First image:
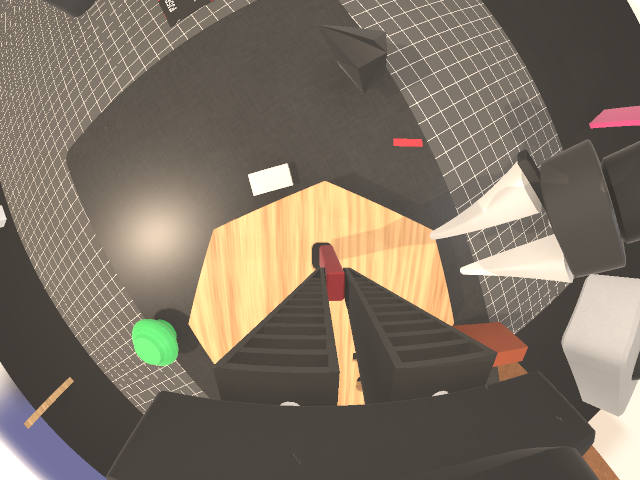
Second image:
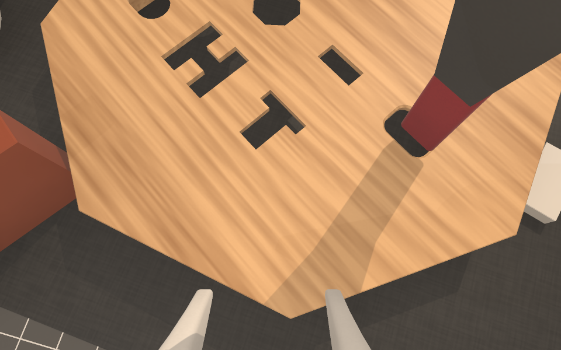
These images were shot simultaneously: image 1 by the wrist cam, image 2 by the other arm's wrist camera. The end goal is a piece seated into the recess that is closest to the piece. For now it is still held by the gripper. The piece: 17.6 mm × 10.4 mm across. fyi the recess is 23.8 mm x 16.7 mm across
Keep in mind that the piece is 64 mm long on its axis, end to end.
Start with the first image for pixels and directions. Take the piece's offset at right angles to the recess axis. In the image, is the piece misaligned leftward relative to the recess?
No

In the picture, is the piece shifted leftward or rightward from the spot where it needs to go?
It's shifted rightward.

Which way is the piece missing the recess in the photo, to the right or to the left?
It's missing it to the right.

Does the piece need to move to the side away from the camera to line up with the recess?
Yes

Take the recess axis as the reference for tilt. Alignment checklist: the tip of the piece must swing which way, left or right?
right

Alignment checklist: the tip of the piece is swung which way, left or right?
left
